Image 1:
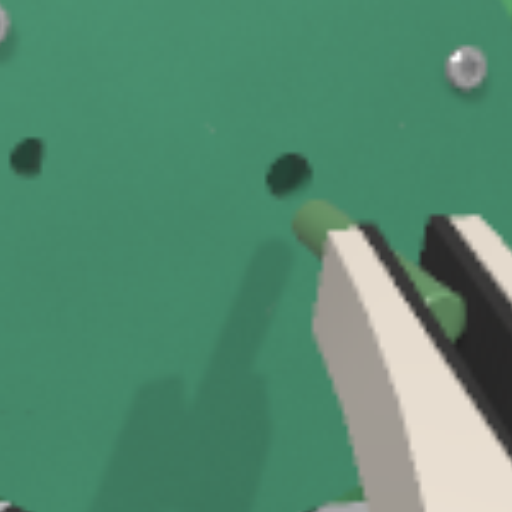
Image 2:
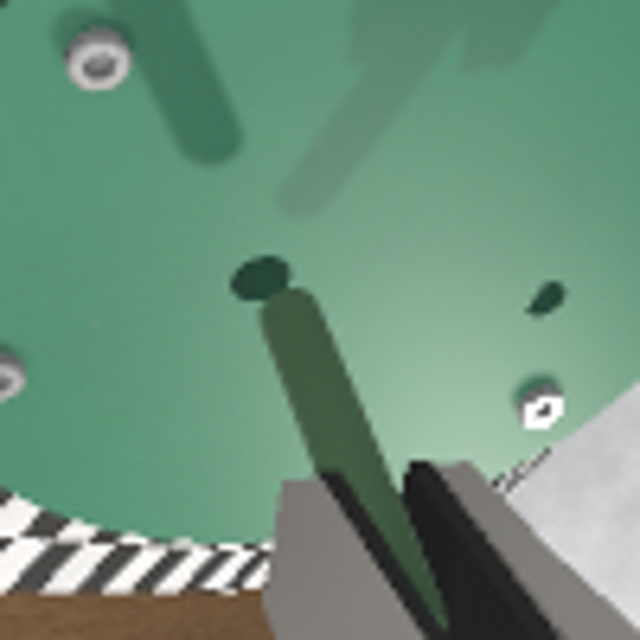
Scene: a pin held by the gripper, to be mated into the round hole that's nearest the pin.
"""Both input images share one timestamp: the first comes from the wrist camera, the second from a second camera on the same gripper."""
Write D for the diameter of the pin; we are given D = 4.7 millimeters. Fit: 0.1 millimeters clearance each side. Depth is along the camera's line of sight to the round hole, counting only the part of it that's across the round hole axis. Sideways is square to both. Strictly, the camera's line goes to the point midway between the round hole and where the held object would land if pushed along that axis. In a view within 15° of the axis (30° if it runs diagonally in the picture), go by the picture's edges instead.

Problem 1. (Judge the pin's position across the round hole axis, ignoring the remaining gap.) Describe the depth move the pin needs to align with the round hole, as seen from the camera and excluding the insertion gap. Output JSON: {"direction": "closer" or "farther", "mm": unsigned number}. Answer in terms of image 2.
{"direction": "farther", "mm": 3}
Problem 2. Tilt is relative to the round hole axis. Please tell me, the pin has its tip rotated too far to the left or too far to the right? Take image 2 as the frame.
Too far to the left.
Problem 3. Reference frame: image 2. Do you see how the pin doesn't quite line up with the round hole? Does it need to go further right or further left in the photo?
It needs to go further left.
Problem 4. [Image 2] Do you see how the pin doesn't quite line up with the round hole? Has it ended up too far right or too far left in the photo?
It's ended up too far right.
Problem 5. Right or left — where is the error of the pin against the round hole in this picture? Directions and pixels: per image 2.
Right
